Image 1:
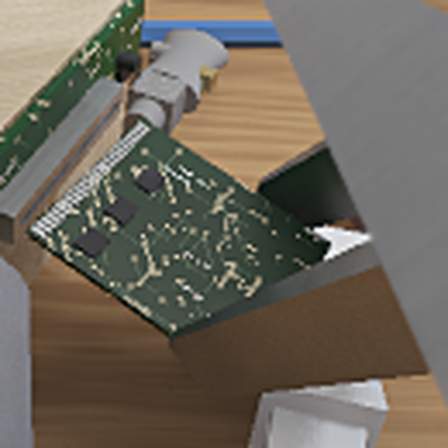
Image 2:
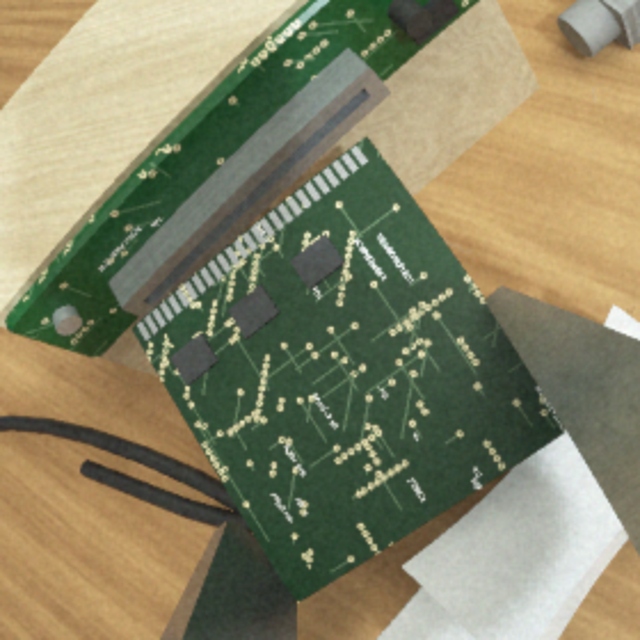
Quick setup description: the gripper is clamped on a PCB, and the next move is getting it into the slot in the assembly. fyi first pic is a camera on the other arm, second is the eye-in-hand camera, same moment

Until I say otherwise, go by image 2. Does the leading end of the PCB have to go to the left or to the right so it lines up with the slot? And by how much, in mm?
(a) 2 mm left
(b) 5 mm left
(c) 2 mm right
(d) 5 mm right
d
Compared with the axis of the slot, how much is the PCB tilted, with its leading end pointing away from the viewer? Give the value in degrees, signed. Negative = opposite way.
-15
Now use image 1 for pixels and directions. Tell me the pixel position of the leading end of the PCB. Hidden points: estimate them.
x=87, y=172
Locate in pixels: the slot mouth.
x=73, y=159
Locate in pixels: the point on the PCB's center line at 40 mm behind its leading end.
x=224, y=265
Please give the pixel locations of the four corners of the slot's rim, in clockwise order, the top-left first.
x=119, y=98, x=118, y=107, x=19, y=228, x=20, y=219
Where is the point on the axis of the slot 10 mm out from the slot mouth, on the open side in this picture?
x=109, y=172
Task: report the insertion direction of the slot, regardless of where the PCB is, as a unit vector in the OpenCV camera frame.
[-0.89, -0.32, 0.32]
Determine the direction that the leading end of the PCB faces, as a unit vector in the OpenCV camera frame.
[-0.81, -0.55, 0.23]
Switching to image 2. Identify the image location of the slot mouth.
x=252, y=198
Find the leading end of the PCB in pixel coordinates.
x=243, y=235
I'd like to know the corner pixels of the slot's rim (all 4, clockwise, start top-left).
x=142, y=301, x=364, y=88, x=370, y=96, x=152, y=305
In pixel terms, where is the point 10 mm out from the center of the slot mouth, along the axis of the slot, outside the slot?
x=278, y=233
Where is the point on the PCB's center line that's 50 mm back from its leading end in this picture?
x=400, y=477
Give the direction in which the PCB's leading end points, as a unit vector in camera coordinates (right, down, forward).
[-0.53, -0.84, 0.12]
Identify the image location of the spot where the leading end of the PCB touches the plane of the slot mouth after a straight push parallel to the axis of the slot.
x=228, y=213
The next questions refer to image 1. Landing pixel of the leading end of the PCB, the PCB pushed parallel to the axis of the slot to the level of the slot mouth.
x=65, y=164
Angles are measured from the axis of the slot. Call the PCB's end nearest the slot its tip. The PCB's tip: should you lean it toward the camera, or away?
away
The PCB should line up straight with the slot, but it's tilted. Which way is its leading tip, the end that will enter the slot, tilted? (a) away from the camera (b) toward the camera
b
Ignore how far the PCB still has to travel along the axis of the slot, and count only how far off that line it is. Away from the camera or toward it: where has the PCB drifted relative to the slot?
Toward it
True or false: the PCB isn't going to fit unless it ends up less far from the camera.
False
